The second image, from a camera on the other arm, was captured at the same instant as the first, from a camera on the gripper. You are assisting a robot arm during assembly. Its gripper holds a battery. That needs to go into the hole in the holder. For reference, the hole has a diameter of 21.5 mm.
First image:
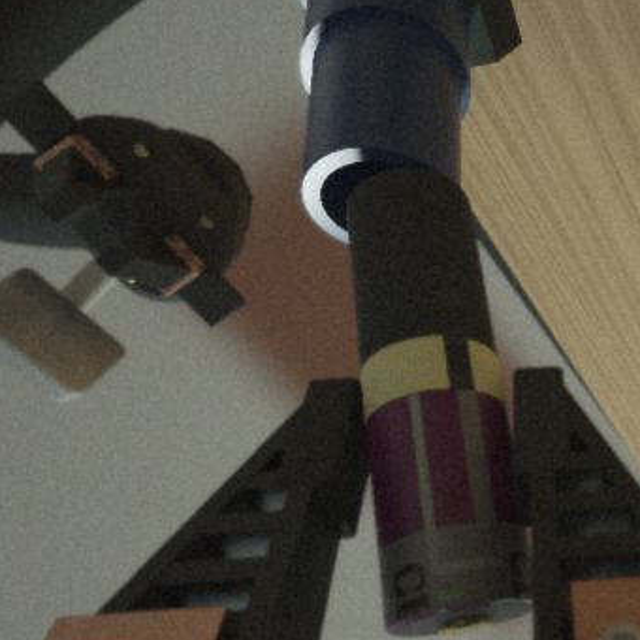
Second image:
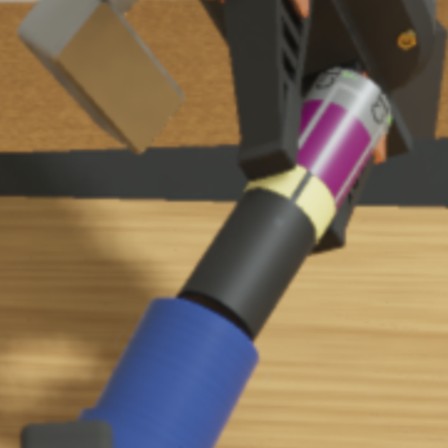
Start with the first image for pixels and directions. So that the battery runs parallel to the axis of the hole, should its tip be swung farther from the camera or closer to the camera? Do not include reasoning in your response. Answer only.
Closer

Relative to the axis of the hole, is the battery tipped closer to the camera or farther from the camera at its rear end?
Closer

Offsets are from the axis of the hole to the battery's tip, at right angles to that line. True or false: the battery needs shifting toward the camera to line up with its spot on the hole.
False

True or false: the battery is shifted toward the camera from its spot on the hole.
True

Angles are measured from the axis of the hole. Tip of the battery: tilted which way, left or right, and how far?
7° to the left

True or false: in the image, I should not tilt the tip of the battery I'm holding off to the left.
True

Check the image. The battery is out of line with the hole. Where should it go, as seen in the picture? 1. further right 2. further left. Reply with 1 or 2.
2

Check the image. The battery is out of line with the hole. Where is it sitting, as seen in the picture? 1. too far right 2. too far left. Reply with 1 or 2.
1

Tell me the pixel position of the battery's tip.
(410, 212)

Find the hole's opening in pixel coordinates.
(383, 206)

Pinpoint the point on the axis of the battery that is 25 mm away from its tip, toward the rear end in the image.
(427, 336)

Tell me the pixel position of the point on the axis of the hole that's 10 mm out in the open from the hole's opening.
(381, 251)

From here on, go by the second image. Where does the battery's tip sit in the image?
(213, 322)

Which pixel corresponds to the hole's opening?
(204, 331)

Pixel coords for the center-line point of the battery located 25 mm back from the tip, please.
(265, 240)

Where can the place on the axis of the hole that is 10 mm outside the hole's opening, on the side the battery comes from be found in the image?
(224, 294)

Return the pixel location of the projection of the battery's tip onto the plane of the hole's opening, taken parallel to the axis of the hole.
(202, 342)

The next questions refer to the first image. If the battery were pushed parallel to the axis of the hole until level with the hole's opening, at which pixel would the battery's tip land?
(410, 187)

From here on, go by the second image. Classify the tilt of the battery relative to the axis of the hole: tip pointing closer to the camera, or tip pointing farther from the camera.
Closer

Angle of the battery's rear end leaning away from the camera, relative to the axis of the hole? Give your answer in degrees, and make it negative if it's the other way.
+6
